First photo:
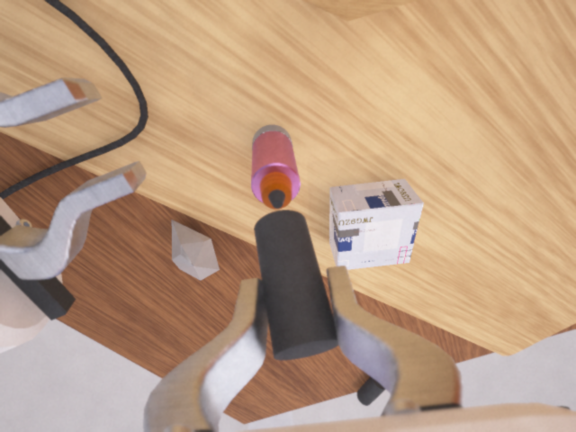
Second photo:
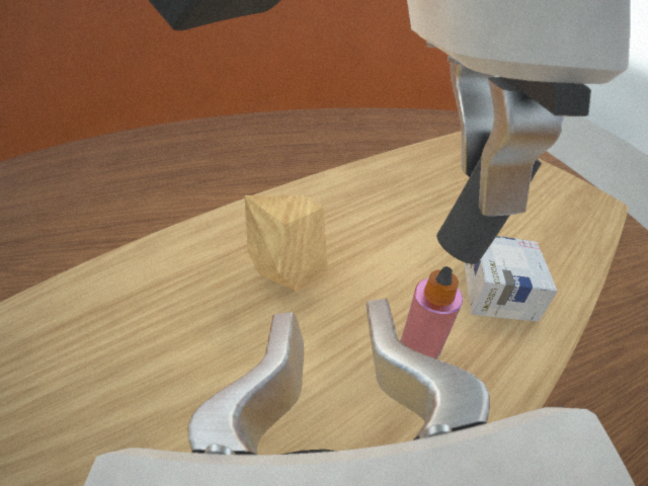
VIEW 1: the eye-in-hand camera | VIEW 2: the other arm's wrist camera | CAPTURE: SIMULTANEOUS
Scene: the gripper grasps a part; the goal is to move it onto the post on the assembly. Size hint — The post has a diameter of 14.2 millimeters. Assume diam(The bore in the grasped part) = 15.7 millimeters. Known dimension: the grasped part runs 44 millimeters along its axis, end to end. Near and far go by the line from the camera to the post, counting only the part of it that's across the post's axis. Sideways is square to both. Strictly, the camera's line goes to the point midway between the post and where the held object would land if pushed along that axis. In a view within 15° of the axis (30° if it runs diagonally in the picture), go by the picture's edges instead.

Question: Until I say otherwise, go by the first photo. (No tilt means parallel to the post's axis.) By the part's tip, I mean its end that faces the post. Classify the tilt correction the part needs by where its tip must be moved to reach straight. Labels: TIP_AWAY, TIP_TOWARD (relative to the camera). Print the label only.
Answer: TIP_AWAY
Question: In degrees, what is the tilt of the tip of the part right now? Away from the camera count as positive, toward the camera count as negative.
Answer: -17°
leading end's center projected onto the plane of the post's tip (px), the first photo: (278, 207)
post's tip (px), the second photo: (447, 269)
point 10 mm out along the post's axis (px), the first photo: (278, 219)
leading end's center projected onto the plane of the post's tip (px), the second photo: (450, 270)
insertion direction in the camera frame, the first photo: [-0.08, -0.60, 0.79]
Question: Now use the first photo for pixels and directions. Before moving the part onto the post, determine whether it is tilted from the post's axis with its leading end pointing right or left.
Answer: left
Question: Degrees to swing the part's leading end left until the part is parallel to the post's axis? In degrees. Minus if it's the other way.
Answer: -6
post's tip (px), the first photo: (277, 204)
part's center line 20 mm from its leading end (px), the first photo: (290, 274)
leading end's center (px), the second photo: (458, 247)
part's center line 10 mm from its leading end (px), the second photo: (471, 226)
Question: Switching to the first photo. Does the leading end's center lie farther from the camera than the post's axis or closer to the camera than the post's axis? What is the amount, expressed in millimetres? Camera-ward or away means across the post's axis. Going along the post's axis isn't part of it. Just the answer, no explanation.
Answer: 1.6 mm farther
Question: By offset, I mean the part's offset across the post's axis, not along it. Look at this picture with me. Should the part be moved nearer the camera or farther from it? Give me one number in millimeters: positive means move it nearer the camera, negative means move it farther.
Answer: +1.6 mm
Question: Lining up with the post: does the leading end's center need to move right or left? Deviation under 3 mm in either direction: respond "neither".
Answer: neither
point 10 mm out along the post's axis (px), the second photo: (453, 250)
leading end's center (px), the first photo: (280, 225)
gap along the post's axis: 11.6 mm
